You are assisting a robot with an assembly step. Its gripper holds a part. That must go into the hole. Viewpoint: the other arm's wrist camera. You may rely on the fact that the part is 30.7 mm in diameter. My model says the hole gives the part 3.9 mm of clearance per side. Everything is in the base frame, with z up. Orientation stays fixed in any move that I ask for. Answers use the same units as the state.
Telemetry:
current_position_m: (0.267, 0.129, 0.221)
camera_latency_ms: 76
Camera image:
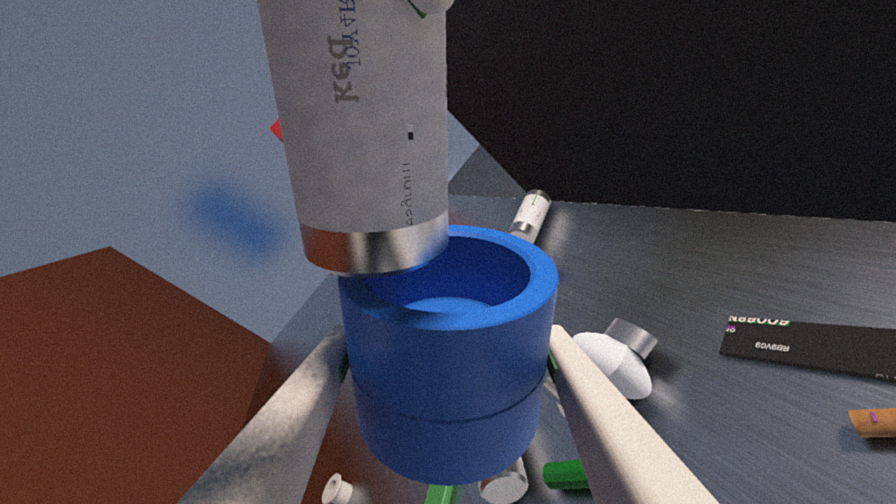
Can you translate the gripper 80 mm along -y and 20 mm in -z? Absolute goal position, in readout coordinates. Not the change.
(0.267, 0.049, 0.201)
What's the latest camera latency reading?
76 ms
